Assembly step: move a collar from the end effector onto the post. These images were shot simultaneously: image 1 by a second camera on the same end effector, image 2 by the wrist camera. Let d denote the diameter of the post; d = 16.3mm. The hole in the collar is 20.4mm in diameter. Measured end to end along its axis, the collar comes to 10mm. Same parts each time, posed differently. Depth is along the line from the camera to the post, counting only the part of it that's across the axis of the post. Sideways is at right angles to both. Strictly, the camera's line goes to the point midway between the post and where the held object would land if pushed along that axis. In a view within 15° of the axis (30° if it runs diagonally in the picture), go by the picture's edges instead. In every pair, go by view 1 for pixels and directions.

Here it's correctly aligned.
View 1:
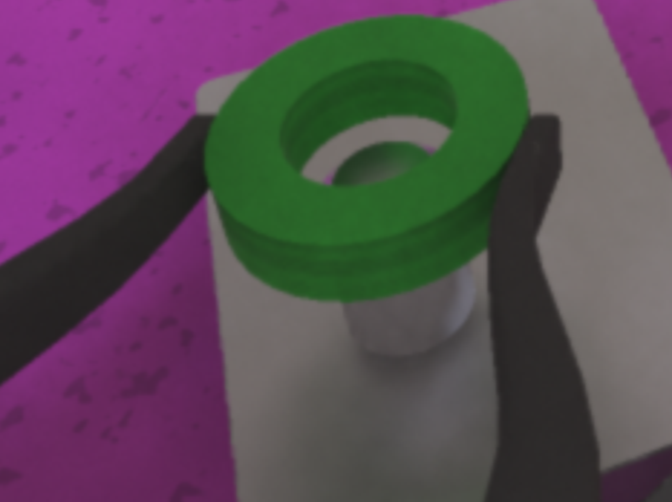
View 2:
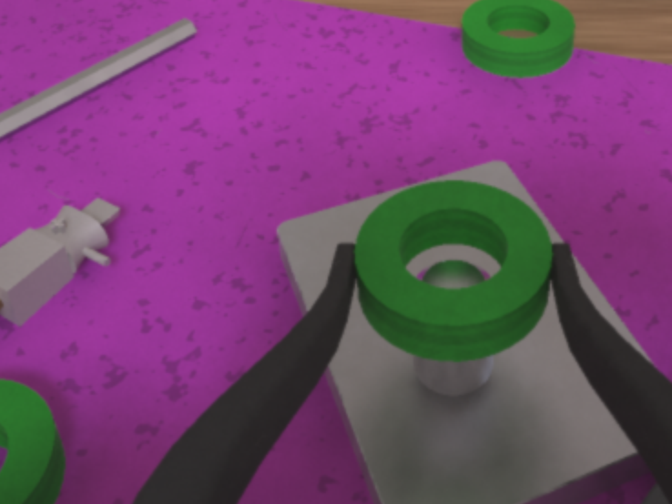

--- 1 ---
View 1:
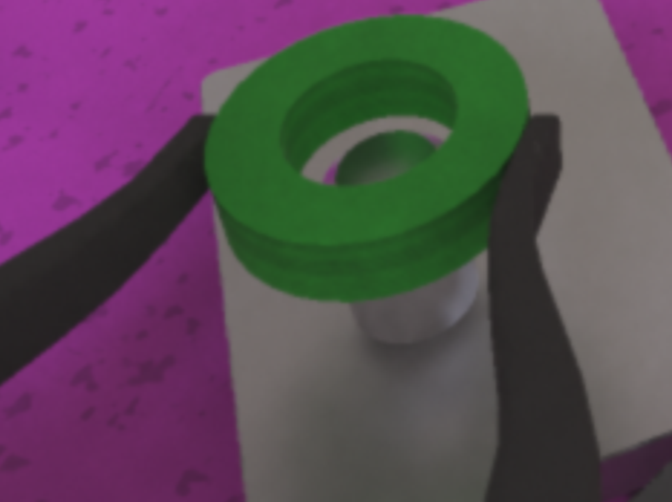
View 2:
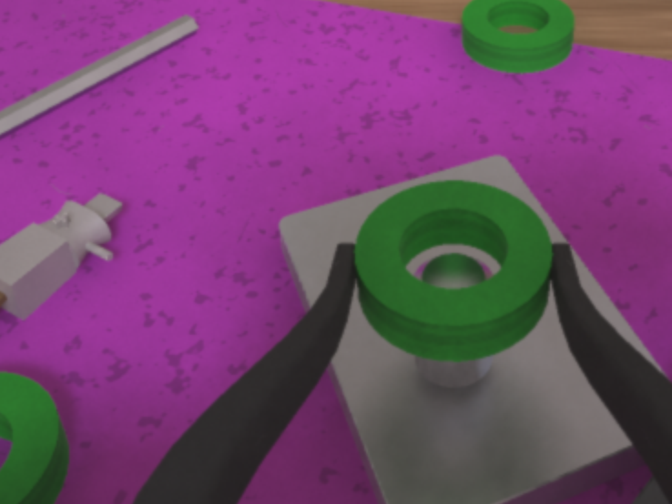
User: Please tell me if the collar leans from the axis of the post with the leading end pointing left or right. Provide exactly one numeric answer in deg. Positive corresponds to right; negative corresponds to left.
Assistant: 0

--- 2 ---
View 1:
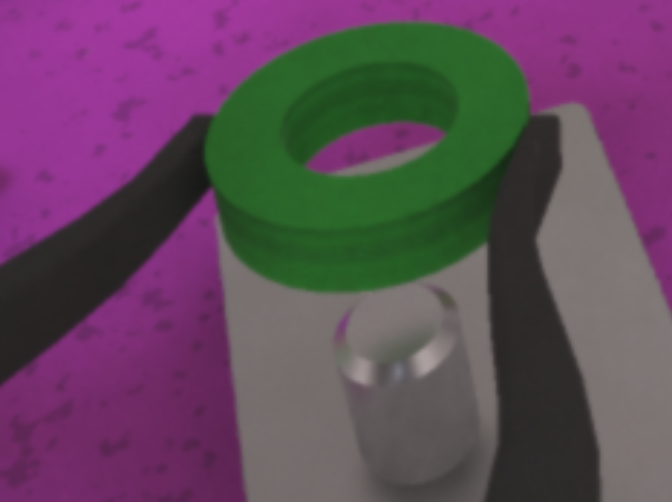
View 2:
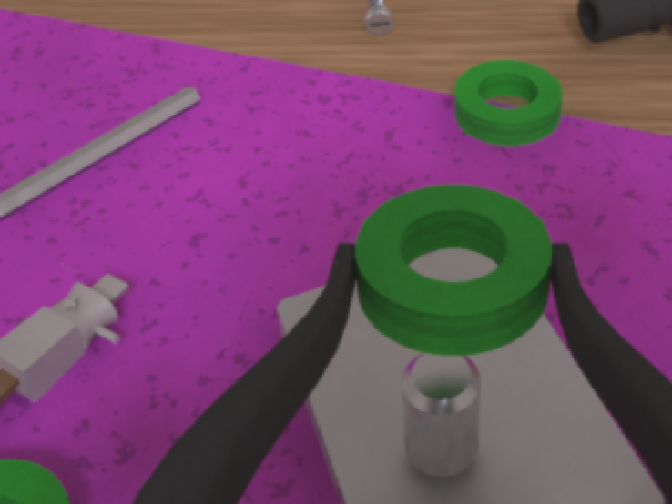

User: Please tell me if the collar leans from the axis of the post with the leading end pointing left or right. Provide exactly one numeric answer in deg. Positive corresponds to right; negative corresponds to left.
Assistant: -2
